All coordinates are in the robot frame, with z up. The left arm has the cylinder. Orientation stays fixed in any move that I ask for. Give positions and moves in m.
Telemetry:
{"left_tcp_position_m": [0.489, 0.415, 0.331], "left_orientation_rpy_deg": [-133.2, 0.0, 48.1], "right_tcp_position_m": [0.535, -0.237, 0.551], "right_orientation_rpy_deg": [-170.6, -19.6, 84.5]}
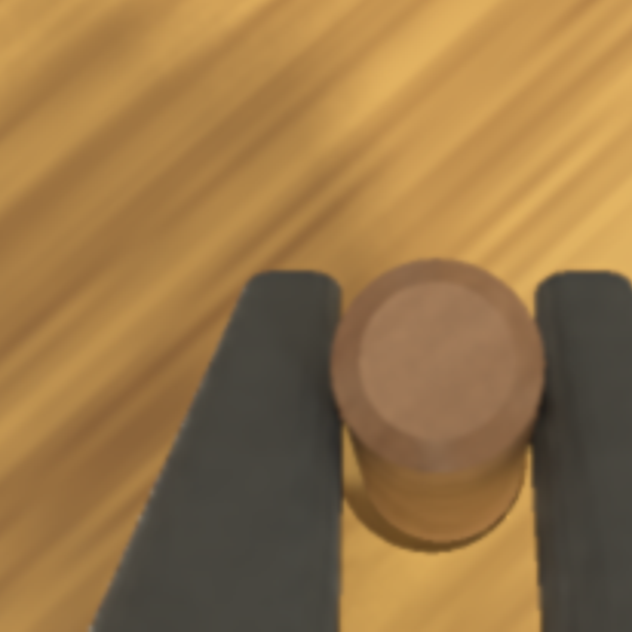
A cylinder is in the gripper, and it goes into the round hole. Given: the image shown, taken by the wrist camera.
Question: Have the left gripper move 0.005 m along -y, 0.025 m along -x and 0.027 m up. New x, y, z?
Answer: [0.464, 0.410, 0.358]
